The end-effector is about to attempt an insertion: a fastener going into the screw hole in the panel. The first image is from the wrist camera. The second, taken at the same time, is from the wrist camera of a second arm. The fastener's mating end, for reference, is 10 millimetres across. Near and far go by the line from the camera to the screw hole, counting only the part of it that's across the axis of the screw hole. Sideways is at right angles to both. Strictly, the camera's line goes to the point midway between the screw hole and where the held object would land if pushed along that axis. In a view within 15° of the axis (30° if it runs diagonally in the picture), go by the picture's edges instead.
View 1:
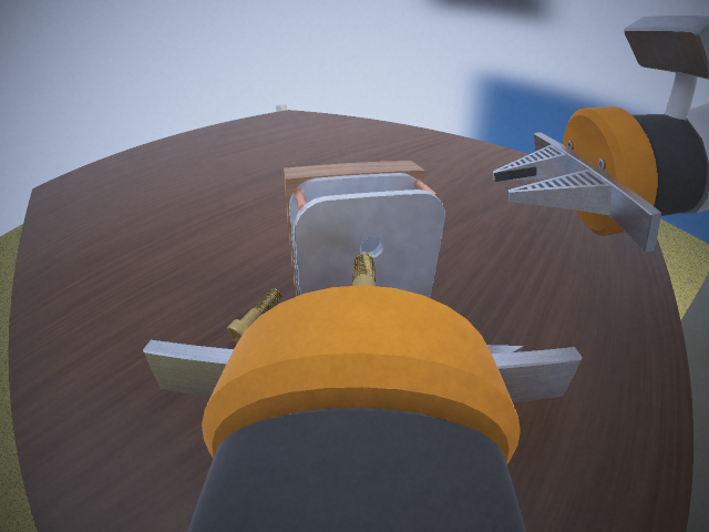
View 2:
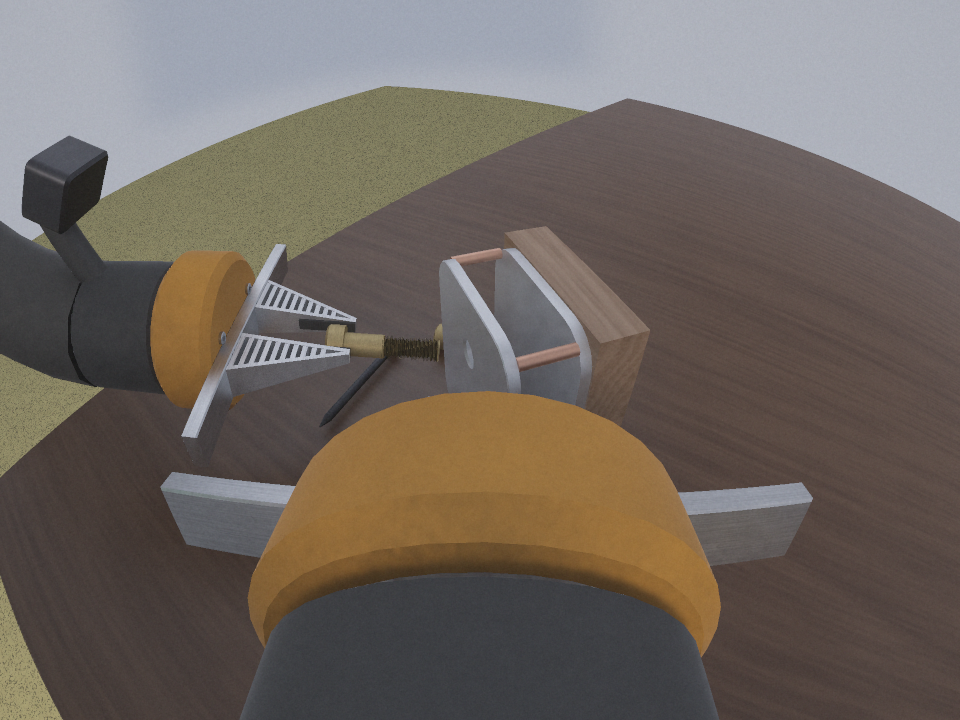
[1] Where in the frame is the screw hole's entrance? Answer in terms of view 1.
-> [372, 247]
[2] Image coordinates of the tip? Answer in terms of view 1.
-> [364, 262]
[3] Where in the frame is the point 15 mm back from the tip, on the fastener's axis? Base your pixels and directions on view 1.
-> [364, 276]
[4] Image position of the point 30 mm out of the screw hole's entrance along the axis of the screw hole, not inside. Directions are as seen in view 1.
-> [391, 282]
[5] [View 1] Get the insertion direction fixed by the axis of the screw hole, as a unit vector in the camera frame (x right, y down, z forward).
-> [-0.25, -0.55, 0.80]
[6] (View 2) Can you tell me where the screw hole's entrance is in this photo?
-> [468, 353]
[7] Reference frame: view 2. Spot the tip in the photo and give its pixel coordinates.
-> [438, 350]
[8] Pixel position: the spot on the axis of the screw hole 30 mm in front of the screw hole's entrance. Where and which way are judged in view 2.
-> [396, 371]
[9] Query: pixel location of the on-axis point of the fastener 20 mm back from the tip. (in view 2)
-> [390, 347]
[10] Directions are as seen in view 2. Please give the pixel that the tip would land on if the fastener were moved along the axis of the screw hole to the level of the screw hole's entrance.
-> [462, 344]
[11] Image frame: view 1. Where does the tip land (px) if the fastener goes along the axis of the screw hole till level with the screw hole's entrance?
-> [358, 251]
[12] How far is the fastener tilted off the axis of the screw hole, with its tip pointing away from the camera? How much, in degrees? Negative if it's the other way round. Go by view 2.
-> -6.0
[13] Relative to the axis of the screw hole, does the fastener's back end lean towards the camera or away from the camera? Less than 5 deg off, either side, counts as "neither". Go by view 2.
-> away
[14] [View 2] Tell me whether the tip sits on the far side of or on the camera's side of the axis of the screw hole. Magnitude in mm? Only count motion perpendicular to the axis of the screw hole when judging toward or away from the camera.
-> 6 mm to the far side
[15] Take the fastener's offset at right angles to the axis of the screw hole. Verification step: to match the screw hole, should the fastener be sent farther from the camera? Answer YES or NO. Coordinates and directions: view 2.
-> NO
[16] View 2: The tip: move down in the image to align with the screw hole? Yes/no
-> yes
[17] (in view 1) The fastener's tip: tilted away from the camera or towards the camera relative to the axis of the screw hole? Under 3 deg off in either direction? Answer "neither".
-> away
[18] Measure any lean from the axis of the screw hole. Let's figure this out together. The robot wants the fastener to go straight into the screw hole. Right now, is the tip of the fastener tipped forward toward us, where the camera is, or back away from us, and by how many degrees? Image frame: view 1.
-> Back away from us, 15.5 degrees.
